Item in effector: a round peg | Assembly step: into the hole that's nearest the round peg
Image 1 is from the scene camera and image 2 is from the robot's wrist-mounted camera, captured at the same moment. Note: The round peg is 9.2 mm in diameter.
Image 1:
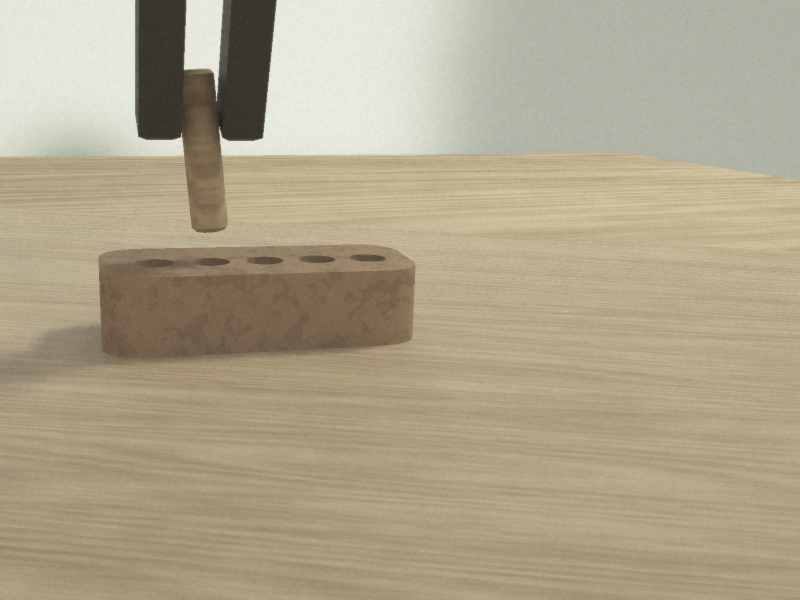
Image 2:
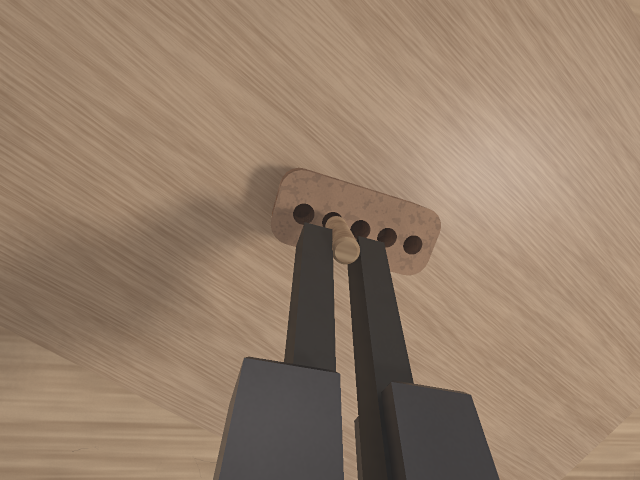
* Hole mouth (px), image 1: (210, 261)
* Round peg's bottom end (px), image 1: (210, 229)
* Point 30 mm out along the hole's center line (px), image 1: (209, 143)
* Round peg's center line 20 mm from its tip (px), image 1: (202, 150)
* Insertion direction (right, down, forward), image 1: [-0.04, 0.97, 0.24]
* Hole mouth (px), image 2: (332, 222)
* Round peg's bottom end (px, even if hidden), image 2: (335, 226)
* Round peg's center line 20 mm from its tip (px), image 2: (340, 237)
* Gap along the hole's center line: 8 mm
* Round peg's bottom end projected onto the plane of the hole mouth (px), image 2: (332, 221)
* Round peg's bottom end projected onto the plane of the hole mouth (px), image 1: (210, 261)

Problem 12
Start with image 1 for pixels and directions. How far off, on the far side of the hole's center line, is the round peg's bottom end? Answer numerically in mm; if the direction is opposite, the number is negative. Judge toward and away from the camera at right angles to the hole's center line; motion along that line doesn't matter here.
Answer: 0

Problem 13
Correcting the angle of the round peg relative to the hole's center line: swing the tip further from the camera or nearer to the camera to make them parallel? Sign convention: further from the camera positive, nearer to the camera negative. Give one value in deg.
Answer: -0.9

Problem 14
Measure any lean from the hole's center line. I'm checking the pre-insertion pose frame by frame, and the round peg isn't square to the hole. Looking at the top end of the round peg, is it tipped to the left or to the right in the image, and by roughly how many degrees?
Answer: To the left, about 4.9°

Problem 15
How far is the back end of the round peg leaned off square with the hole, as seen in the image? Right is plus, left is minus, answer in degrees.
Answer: -4.9°

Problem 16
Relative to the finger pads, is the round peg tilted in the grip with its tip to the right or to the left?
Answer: Right

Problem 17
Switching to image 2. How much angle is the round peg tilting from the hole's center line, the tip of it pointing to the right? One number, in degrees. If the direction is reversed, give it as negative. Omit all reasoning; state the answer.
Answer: 4.9

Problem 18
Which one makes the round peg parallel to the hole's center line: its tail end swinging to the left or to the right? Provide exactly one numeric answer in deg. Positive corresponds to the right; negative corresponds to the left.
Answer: 4.9
